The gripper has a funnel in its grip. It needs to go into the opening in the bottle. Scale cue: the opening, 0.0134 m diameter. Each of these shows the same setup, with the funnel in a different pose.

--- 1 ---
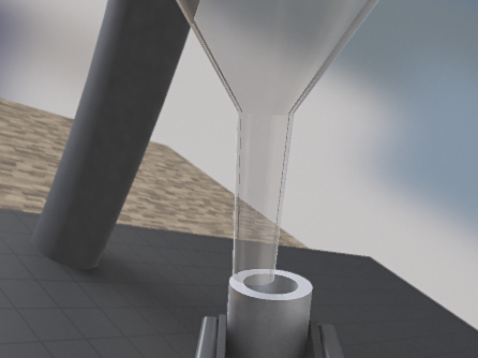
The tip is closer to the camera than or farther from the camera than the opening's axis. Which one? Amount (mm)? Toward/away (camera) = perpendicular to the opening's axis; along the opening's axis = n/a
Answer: 9.2 mm closer
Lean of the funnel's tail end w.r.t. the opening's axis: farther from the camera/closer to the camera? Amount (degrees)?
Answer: 0.0°
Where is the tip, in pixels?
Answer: [253, 277]
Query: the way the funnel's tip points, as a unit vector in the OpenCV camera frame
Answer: [-0.04, 0.94, 0.33]

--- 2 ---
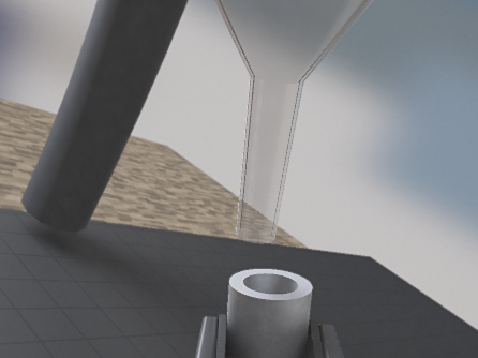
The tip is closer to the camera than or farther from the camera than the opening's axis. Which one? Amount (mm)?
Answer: 1.9 mm farther
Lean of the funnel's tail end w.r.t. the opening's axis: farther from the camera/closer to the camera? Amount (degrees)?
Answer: 4.4° closer
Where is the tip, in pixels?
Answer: [255, 235]
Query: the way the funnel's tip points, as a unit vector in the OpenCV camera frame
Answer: [-0.09, 0.91, 0.41]

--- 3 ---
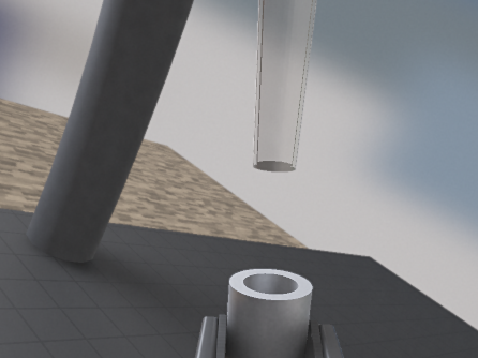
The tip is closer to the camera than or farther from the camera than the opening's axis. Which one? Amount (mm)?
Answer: 6.0 mm closer
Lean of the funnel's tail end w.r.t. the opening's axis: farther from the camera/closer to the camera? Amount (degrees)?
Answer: 0.0°
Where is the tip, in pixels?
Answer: [274, 167]
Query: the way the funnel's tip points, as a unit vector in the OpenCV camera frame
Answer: [-0.04, 0.94, 0.33]

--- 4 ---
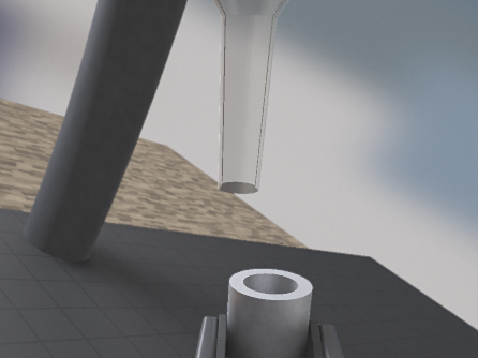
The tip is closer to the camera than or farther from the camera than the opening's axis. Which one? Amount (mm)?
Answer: 1.8 mm closer
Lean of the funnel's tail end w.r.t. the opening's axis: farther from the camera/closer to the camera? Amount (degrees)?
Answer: 0.0°
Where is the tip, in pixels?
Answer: [238, 189]
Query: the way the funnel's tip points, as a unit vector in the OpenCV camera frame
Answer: [-0.04, 0.94, 0.33]

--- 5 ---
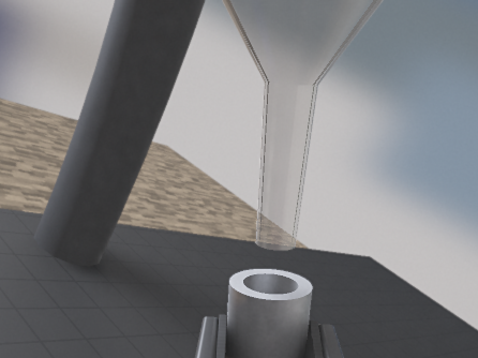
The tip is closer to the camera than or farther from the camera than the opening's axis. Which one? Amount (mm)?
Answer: 0.1 mm closer
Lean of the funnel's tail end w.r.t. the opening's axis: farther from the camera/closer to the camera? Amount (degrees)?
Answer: 0.1° closer
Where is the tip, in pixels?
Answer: [275, 243]
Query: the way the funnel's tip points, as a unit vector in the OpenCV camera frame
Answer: [-0.05, 0.94, 0.34]

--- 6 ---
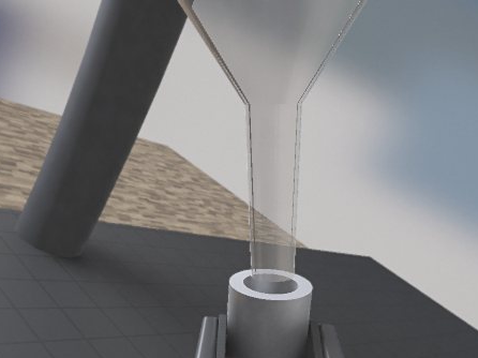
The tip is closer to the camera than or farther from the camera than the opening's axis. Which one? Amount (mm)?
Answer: 12.0 mm closer
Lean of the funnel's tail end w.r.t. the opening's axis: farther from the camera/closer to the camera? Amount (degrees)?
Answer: 4.6° farther
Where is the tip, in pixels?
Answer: [272, 275]
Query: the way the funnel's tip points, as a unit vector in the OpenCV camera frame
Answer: [0.03, 0.97, 0.25]
